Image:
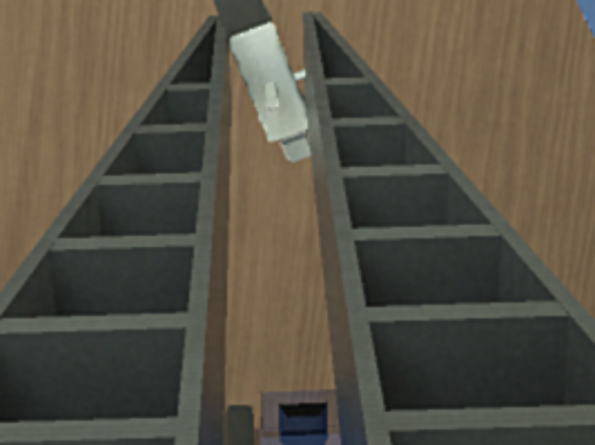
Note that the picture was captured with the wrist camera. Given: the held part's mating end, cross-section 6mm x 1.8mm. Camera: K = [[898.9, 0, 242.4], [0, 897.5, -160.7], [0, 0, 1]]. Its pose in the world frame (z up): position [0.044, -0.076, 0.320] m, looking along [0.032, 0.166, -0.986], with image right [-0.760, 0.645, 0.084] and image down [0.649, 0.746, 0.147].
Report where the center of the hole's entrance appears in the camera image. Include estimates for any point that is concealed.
(303, 410)
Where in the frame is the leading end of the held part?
(301, 156)
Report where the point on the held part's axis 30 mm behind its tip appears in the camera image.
(243, 15)
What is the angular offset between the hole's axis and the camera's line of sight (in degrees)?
43°
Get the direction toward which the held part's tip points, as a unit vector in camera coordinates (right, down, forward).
[0.37, 0.91, 0.17]
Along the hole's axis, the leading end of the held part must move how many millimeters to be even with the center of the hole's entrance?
1 mm
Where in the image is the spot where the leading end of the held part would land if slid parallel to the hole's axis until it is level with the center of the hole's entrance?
(302, 163)
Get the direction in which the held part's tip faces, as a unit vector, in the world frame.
[0.32, 0.95, 0.00]
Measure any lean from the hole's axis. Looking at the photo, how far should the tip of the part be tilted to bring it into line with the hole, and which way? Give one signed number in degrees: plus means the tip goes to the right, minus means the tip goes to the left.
-19°
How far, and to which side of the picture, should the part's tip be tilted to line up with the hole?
19° to the left
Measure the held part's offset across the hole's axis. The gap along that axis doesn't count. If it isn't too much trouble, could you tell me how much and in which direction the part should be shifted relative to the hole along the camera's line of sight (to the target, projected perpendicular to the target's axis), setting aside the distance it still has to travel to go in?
53 mm toward the camera
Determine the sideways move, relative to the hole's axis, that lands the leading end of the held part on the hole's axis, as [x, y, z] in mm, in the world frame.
[9.7, -0.5, 52.6]
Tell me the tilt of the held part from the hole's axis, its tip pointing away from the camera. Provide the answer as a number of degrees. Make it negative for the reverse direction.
-3
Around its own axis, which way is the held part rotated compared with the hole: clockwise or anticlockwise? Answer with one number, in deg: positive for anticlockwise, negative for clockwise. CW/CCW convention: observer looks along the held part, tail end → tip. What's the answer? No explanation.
1
